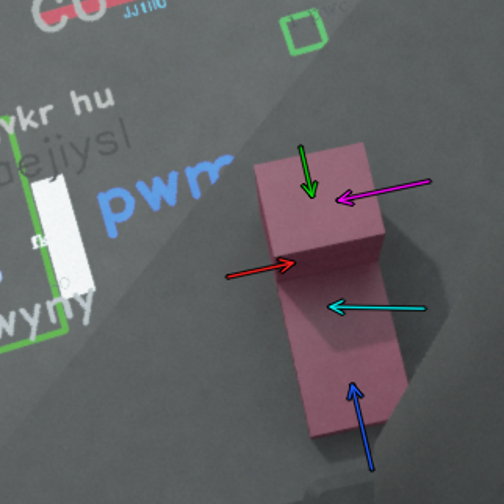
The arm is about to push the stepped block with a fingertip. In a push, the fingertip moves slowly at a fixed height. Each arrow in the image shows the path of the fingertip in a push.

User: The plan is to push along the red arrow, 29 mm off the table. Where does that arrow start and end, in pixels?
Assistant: From [227, 276] to [292, 263]

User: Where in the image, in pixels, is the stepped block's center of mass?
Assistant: [326, 259]

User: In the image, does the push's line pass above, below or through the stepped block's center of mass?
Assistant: Through it

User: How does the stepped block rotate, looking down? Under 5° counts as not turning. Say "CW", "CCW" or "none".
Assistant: none
